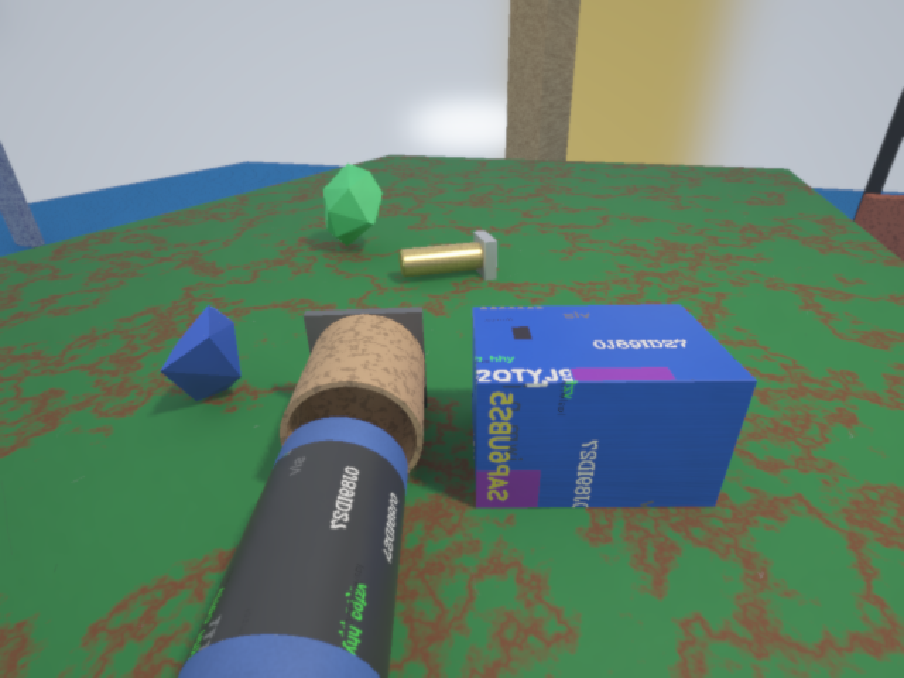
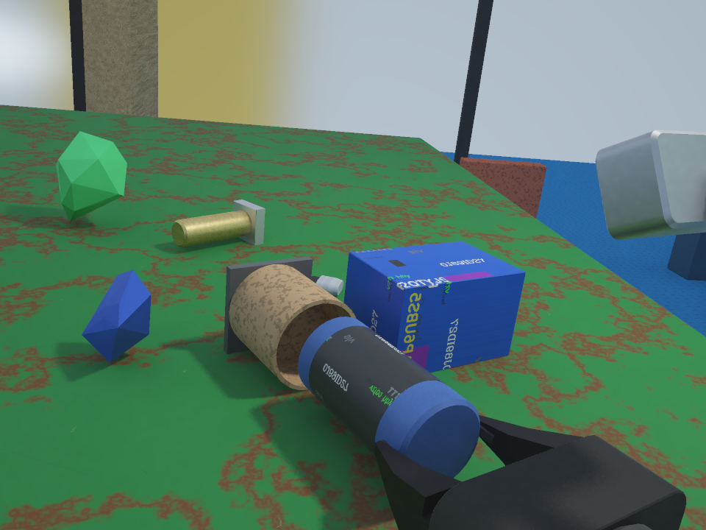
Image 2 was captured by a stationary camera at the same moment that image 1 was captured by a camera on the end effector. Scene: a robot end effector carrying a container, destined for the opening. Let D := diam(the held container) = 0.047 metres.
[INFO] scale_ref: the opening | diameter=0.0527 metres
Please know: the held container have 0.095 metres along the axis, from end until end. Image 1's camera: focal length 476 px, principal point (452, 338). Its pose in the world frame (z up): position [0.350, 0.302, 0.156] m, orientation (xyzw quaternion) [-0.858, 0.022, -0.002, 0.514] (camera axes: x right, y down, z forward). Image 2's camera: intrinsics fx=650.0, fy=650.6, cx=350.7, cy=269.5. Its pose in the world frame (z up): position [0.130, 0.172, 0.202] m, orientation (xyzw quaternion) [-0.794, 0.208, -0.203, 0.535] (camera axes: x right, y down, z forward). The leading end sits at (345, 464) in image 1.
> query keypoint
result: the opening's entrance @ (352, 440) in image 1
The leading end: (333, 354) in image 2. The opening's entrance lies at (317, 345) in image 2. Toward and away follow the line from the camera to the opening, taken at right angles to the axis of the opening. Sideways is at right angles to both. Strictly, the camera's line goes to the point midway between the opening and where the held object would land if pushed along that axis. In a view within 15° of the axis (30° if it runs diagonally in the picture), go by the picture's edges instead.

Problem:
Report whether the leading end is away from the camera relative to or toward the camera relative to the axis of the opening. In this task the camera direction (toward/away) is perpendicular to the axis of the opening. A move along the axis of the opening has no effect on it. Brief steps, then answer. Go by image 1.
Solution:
Image 1: leading end at (345, 464), opening at (352, 440)
Image 2: leading end at (333, 354), opening at (317, 345)
Let g be the gap along the axis, d the offset away from image 1's camera, and s the offset to the right in image 1
s ≈ -0.6 mm
In image 1 it looks 9.1 mm out along the axis: 0.65 g + 0.76 d = 9.1
In image 2 it looks -2.4 mm across the axis (down is positive): 0.89 d - 0.45 s = -2.4
Solving: g = 17.5 mm, d = -3.0 mm
Answer: toward
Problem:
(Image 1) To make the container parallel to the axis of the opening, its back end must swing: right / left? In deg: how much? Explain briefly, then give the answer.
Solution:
Leading end at (345, 464)
50 mm back along its center line: (312, 589)
If it were straight, that would be at (316, 590)
The difference has a component of 4.8 px left
At about 3.64 px/mm, that's 4.8 / 3.64 = 1.3 mm
Its back end leans asin(1.3 / 50) = 1° that way, so its leading end points right
Answer: right, 1°
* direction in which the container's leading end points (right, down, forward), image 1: [-0.01, -0.46, 0.89]
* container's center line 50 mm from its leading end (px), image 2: (384, 398)
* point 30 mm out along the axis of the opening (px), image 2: (345, 369)
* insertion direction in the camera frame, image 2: [-0.55, -0.34, 0.76]
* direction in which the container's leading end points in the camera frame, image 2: [-0.53, -0.34, 0.78]
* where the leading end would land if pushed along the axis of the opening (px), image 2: (318, 340)
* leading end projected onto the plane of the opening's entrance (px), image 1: (352, 434)
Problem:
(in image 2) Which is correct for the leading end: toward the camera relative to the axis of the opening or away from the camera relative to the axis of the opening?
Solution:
toward
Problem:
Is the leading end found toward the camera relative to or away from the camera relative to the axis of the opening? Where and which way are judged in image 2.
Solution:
toward
